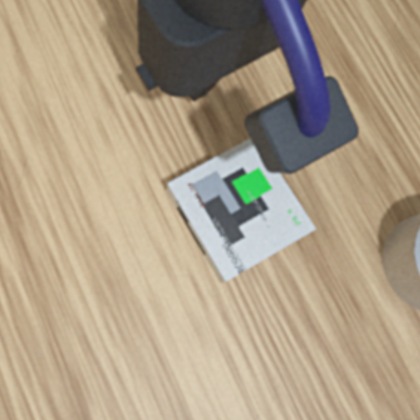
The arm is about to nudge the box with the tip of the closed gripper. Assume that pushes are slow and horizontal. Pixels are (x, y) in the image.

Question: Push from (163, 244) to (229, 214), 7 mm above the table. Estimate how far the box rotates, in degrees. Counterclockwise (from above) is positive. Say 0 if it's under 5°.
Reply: 0
